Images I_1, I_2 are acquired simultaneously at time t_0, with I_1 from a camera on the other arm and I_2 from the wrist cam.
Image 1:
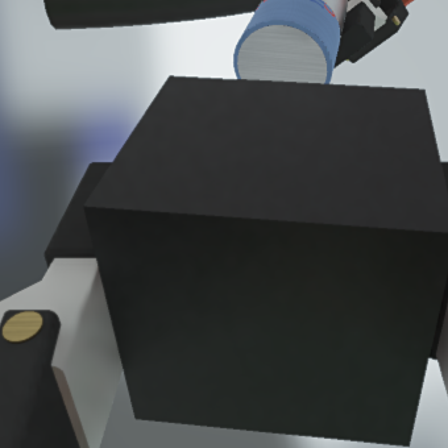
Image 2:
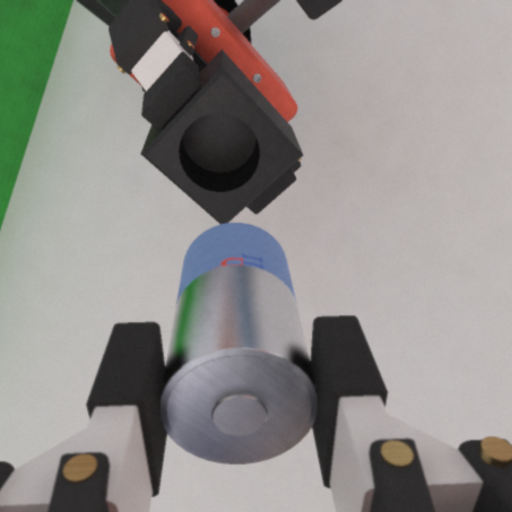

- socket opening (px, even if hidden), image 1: (301, 182)
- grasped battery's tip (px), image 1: (281, 67)
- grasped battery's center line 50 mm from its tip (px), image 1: (304, 10)
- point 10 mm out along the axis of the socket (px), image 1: (304, 157)
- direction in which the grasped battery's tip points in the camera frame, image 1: [-0.16, 0.56, -0.81]
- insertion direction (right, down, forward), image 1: [-0.10, 0.53, -0.84]
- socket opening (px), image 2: (219, 154)
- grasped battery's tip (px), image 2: (235, 270)
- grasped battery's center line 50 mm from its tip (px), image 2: (238, 376)
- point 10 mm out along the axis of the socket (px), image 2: (219, 163)
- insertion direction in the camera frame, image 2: [-0.07, -0.57, 0.82]
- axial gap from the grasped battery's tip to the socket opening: 69.2 mm
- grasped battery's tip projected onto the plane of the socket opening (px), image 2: (230, 183)
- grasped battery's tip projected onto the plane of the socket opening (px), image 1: (245, 199)
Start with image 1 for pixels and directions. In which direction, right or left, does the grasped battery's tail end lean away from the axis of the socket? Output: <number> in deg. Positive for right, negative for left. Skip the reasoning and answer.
3.3
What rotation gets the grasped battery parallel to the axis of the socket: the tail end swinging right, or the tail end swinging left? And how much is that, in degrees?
left, 3.3°
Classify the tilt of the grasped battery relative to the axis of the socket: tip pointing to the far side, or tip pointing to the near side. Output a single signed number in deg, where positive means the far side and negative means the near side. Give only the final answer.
3.1
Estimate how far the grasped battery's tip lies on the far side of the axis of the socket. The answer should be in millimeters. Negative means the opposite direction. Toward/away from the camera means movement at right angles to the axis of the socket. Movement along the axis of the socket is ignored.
7.6
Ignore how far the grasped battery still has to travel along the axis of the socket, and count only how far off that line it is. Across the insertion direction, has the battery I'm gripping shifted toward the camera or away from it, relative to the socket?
It has shifted away from the camera.
